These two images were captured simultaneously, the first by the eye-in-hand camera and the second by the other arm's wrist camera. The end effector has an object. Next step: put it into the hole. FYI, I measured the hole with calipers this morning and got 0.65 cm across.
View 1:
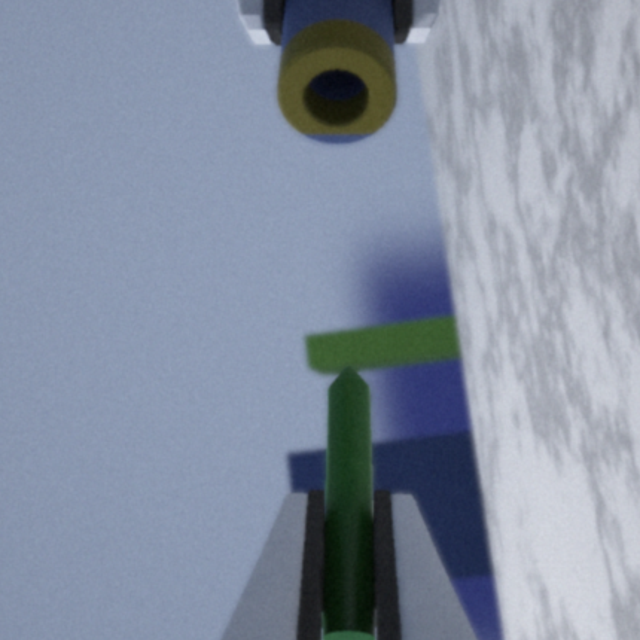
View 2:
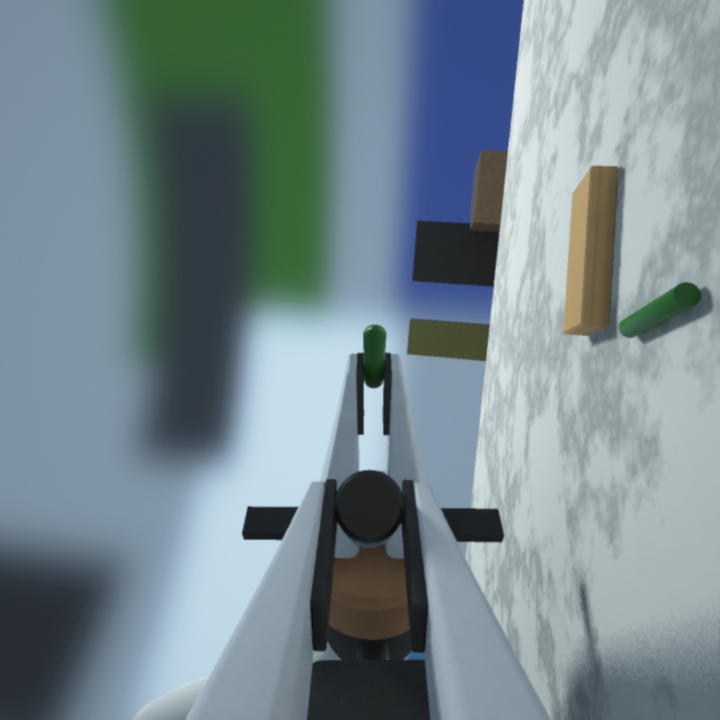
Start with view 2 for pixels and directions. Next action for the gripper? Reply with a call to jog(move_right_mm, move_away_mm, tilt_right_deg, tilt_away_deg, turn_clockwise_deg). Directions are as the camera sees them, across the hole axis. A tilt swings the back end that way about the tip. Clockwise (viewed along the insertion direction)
jog(-0.4, -45.8, 0, 0, 0)
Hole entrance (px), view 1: (336, 98)
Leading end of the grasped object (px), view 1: (349, 368)
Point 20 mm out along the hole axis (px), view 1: (334, 243)
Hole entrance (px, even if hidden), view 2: (369, 517)
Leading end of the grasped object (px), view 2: (374, 328)
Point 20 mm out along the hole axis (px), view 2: (369, 525)
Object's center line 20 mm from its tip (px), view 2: (374, 358)
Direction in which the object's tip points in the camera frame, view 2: [-0.01, -0.39, -0.92]
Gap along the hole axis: 1 mm
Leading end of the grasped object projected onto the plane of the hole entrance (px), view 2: (374, 326)
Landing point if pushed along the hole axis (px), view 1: (349, 361)
